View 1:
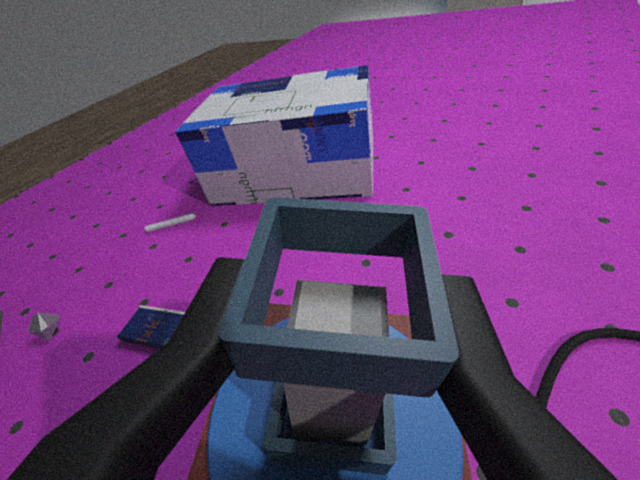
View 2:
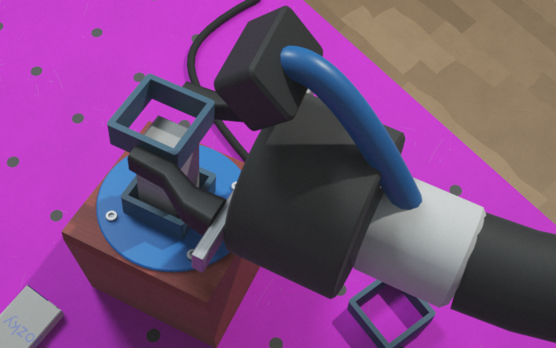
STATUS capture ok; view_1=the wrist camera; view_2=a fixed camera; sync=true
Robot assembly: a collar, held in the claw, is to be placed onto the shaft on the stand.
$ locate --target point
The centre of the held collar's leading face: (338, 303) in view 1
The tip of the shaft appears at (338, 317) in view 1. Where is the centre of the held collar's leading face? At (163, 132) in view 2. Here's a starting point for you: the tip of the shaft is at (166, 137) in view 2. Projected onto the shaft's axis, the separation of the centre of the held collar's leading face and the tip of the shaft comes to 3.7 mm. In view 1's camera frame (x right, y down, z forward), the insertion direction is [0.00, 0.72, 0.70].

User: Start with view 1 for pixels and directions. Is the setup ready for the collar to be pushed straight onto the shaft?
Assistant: Yes. It's lined up and straight, so push it straight on.
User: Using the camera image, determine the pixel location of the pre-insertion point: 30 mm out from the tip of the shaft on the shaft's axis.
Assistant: (345, 222)
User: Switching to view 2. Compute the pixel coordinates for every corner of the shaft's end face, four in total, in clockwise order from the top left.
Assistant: (159, 116), (193, 131), (173, 159), (138, 143)
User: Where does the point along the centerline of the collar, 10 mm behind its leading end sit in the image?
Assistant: (162, 119)
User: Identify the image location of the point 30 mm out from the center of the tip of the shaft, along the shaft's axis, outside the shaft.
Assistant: (163, 97)
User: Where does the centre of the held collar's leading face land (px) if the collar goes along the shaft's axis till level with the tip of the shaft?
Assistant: (163, 136)
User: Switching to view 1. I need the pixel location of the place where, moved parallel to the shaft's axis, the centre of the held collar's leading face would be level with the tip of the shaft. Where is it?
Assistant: (337, 312)
